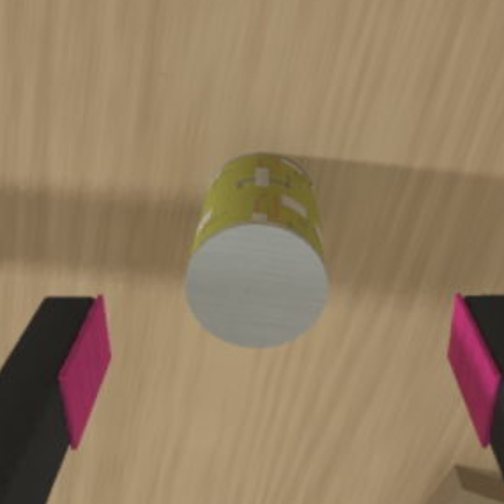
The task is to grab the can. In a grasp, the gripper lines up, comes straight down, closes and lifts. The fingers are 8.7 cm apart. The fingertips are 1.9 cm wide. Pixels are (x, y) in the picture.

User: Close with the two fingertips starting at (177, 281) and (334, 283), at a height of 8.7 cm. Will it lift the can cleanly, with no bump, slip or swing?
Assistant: Yes
